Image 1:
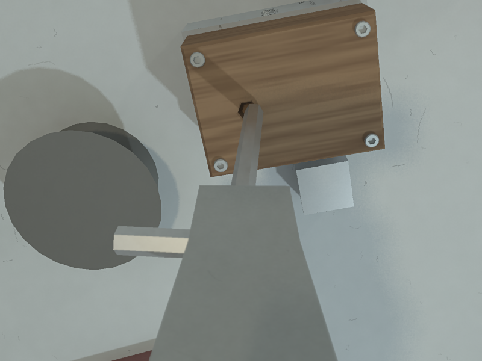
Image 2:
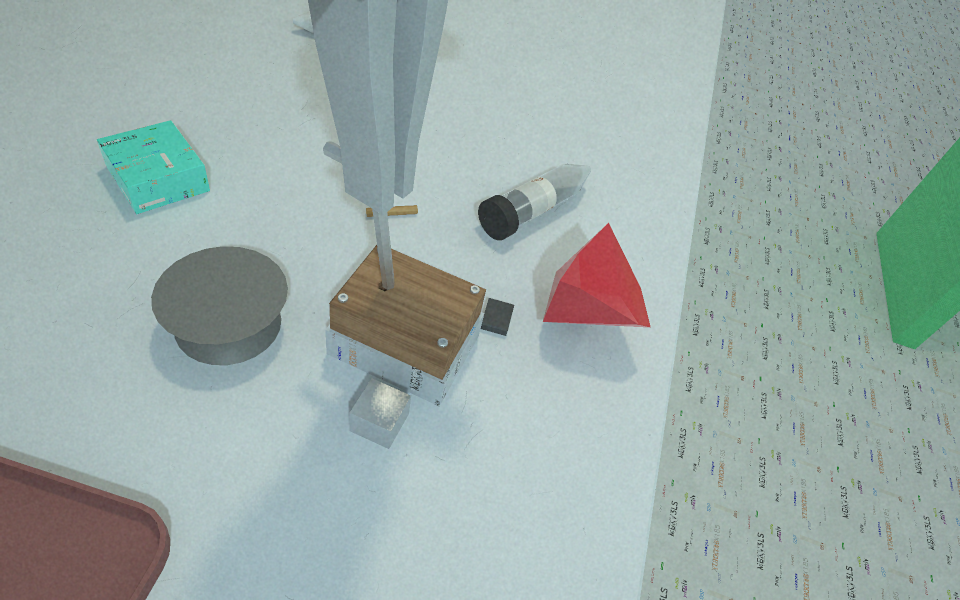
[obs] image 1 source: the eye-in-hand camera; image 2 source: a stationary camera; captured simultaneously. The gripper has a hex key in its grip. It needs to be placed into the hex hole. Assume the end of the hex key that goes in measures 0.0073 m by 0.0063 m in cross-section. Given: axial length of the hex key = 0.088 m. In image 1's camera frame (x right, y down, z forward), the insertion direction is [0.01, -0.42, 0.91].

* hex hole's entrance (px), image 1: (247, 111)
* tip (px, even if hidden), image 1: (254, 111)
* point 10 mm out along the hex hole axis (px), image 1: (247, 119)
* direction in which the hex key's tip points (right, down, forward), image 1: [0.08, -0.51, 0.85]
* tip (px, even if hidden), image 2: (388, 285)
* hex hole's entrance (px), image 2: (384, 285)
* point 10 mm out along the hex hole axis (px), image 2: (385, 273)
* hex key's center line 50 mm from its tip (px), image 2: (381, 223)
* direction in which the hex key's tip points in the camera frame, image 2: [-0.03, 0.61, 0.79]
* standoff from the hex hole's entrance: 2 mm
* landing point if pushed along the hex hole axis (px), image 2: (388, 287)
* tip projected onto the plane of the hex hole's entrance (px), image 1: (254, 110)
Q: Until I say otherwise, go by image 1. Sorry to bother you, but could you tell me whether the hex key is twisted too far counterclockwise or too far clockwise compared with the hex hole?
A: Clockwise
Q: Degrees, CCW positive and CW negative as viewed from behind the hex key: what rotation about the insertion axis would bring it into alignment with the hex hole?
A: 11°
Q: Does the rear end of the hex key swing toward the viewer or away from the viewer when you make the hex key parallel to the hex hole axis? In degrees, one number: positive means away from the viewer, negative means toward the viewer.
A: -6
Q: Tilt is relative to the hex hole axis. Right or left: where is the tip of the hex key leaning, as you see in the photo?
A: right
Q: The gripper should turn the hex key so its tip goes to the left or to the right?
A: So the tip goes to the left.
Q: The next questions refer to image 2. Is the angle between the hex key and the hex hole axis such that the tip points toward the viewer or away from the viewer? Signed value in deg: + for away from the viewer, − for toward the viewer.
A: 2
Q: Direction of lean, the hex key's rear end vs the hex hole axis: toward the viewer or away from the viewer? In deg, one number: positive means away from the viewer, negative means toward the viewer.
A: -2
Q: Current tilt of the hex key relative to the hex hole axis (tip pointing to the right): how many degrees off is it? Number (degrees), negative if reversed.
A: 7
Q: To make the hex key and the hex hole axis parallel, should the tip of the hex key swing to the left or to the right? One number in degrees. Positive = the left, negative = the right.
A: 7
